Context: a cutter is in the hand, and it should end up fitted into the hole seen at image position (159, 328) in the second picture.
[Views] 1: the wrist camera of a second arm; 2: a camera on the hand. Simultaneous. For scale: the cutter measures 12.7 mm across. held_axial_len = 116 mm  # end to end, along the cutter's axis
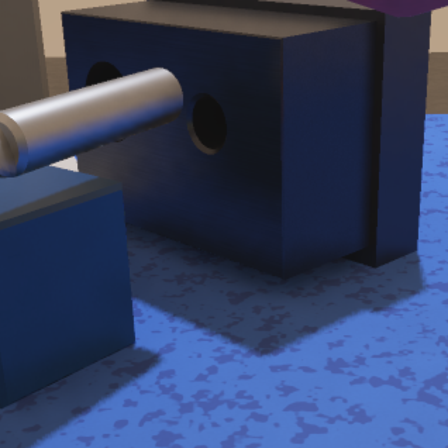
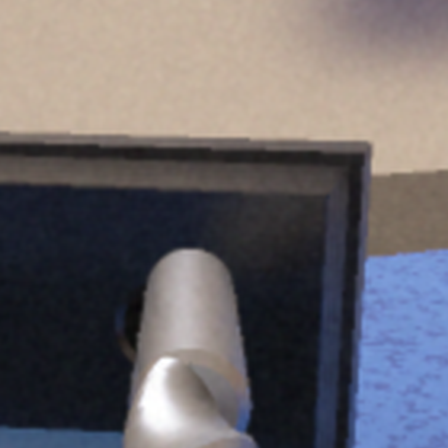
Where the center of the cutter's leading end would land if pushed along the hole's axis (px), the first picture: (231, 80)
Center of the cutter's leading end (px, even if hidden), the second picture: (190, 290)
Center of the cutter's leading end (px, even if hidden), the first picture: (164, 94)
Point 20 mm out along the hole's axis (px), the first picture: (145, 138)
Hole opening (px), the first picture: (206, 123)
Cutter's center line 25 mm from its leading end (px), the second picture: (190, 337)
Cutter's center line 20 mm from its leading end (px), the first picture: (108, 112)
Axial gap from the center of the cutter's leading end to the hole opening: 0.0215 m
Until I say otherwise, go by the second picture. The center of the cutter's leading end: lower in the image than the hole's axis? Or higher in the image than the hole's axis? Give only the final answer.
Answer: Higher
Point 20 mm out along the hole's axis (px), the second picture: (126, 361)
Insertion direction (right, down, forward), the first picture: [0.73, -0.32, 0.61]
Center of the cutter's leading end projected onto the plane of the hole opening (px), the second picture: (220, 260)
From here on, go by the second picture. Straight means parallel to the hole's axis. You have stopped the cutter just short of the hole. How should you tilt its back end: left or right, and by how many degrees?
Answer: Left, 13.2°
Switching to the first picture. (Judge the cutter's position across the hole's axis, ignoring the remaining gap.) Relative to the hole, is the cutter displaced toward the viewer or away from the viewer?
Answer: Toward the viewer
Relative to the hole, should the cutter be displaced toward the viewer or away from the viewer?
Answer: Away from the viewer
